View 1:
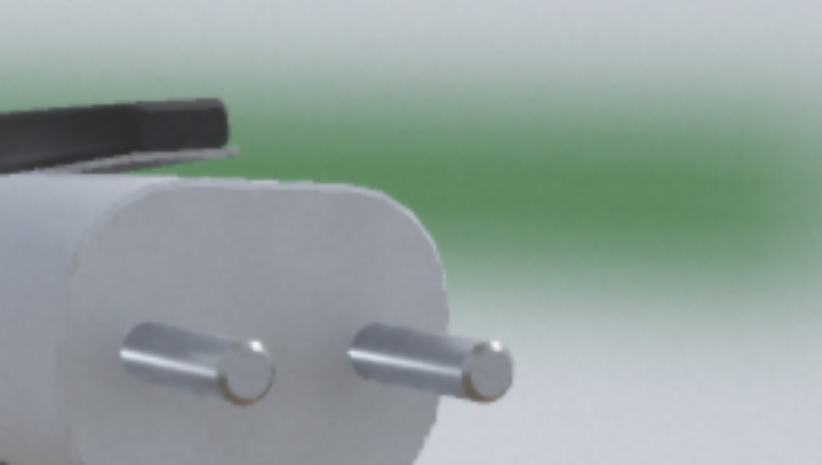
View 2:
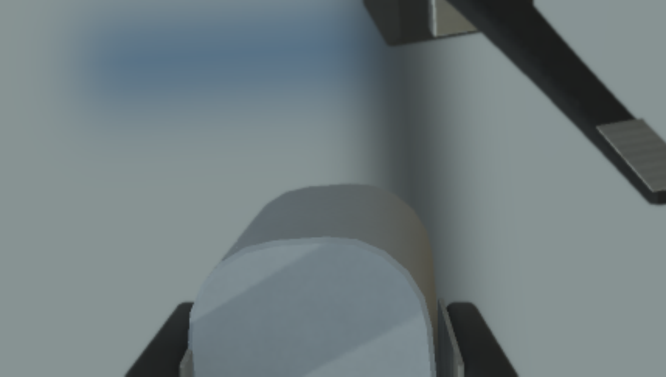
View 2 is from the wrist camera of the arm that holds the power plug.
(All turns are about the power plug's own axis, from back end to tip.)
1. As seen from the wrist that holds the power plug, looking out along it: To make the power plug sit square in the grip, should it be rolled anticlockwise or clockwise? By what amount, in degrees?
clockwise, 5 degrees

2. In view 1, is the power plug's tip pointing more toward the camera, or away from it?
toward

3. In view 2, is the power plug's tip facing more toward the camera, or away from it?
away
